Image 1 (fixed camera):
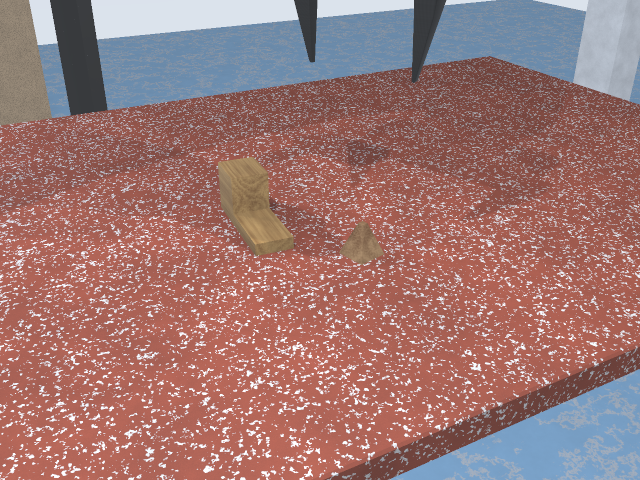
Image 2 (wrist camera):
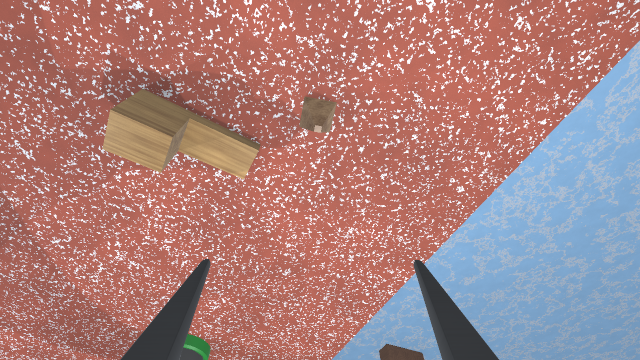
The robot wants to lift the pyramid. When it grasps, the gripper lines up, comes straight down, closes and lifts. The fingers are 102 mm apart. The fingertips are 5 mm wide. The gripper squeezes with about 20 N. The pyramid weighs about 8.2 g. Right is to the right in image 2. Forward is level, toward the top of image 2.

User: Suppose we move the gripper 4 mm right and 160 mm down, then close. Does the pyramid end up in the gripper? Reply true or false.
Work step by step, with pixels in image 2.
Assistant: Open fingertips: (264, 128) and (372, 129)
Their height above the table: 19 mm
Way in: clear.
The fingers overlap it by 14 mm from their tips.
Width at the pads: 17 mm
Once gripped, the pads press on it about 25° from head-on.
Weight: about 8.2 g
Center of mass: (317, 118), 6 mm horizontally from the middle of where it's gripped
The pads can hold that.
Answer: true
